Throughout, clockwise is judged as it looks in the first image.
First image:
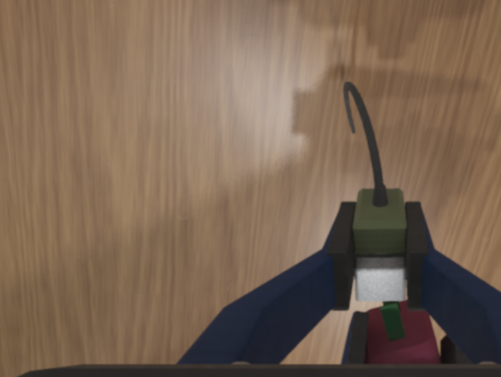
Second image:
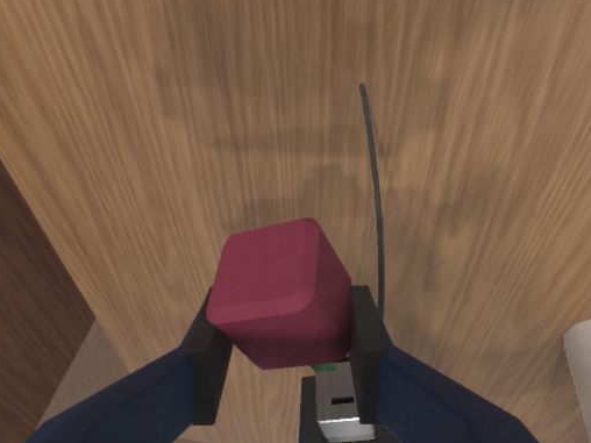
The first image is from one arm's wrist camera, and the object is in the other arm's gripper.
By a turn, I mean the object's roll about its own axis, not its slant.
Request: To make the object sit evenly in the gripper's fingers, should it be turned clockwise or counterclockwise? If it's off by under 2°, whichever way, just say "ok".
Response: Clockwise
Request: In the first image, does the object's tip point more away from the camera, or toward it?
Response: Toward
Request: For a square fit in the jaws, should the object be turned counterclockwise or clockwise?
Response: Clockwise
